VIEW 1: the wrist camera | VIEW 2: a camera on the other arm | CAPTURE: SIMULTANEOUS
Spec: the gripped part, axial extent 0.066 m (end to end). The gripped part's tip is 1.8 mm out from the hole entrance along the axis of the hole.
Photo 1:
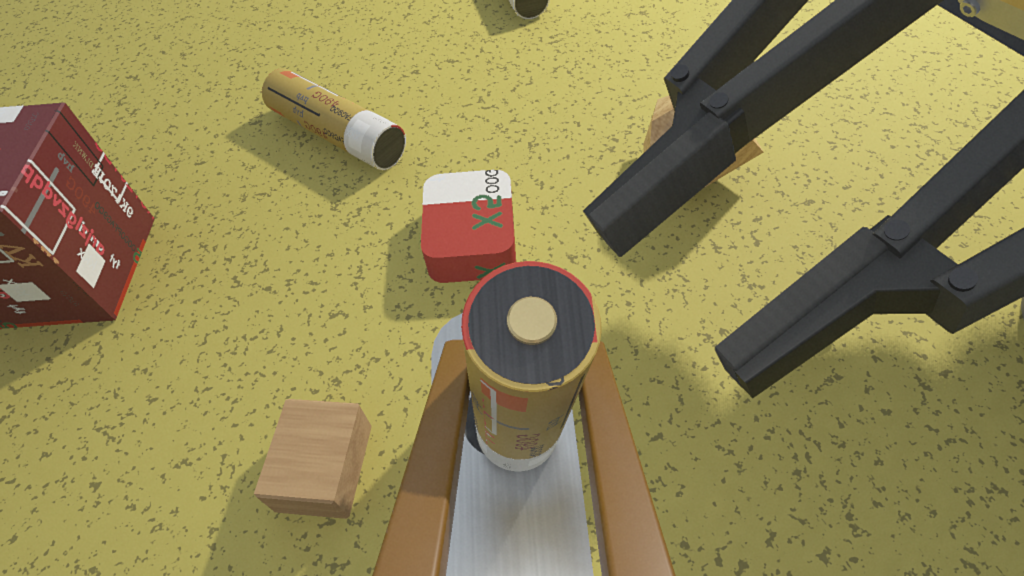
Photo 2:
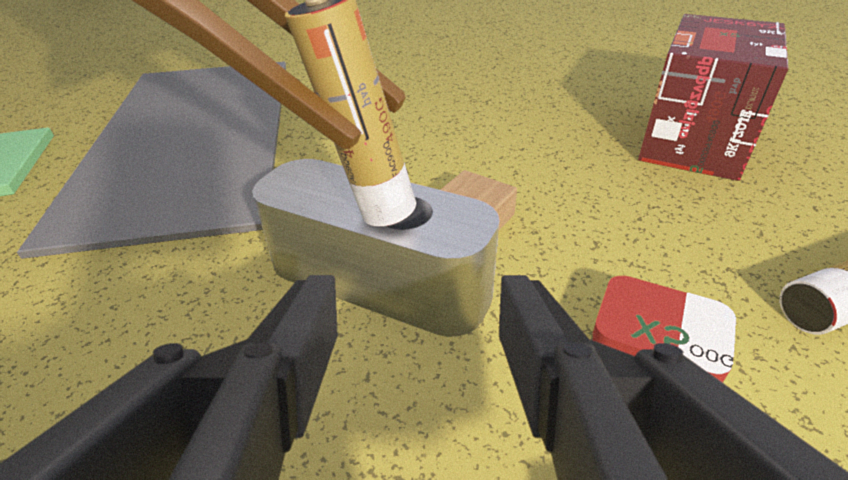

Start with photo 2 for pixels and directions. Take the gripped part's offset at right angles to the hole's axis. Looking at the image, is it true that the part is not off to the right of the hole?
Yes
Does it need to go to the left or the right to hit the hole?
right
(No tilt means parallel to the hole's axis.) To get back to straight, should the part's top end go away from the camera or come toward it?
Toward
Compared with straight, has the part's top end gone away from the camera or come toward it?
Away
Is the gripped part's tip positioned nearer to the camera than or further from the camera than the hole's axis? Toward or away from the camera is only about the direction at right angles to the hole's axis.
Nearer
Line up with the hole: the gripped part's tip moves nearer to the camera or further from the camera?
Further
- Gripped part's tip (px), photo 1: (517, 429)
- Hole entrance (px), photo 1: (503, 418)
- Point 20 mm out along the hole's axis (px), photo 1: (496, 377)
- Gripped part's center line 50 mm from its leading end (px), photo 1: (526, 358)
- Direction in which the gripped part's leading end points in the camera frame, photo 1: [-0.02, 0.41, 0.91]
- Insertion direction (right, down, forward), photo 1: [0.06, 0.58, 0.81]
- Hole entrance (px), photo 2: (404, 212)
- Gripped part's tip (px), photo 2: (389, 209)
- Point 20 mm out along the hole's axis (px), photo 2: (401, 159)
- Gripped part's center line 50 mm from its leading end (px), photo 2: (338, 60)
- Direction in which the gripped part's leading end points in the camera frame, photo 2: [0.24, 0.77, 0.59]
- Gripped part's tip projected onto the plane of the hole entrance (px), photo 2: (389, 214)
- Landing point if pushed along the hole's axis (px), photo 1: (518, 432)
